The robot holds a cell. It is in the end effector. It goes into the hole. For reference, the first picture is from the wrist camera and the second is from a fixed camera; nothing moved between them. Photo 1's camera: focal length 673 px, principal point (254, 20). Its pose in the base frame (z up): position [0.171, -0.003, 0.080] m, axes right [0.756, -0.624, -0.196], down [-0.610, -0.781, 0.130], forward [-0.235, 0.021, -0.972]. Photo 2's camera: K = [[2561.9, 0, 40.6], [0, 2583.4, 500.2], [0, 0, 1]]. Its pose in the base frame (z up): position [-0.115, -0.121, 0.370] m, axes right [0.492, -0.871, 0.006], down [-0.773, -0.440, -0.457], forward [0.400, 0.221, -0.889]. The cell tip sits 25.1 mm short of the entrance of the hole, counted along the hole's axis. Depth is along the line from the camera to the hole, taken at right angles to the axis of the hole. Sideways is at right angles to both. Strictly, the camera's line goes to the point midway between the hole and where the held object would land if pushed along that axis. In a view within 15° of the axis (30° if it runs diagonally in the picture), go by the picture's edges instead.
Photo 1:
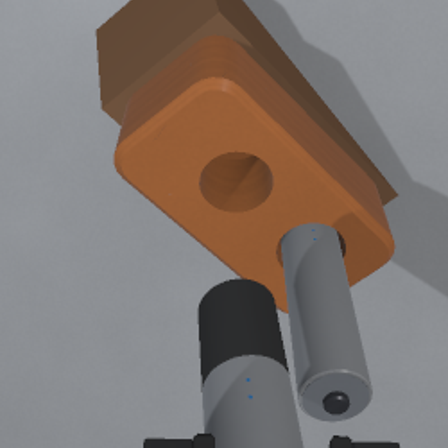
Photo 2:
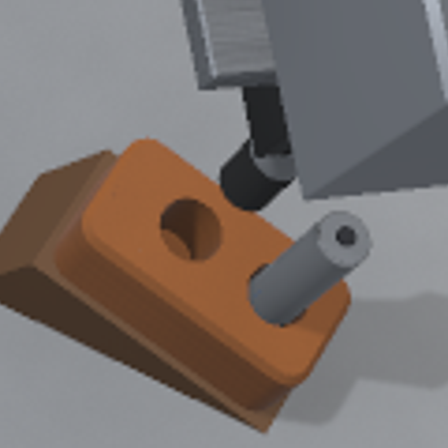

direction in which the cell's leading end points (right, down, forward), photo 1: [-0.12, -0.36, 0.93]
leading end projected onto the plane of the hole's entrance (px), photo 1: (234, 189)
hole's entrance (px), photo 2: (191, 230)
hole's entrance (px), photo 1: (236, 182)
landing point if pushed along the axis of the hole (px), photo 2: (191, 237)
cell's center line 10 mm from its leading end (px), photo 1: (244, 369)
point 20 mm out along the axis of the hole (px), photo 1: (238, 271)
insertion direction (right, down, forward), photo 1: [-0.04, -0.40, 0.91]
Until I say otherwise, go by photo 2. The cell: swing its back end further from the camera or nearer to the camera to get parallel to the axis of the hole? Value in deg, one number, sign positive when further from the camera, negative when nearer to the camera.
-5.2
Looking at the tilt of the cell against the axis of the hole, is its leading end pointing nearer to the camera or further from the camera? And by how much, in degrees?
nearer, 5.2 deg
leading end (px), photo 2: (244, 185)
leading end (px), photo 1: (236, 307)
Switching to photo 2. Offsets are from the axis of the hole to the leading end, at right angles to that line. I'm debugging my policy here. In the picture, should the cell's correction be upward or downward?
Upward
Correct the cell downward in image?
No
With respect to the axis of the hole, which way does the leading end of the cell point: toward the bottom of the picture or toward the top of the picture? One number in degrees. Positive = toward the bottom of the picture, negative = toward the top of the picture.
0.2
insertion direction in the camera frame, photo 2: [-0.32, 0.27, 0.91]
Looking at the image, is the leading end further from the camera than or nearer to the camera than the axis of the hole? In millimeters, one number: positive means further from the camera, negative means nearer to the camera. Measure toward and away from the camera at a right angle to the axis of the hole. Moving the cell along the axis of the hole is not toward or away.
-1
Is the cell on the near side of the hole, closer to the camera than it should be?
Yes
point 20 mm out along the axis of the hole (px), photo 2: (233, 188)
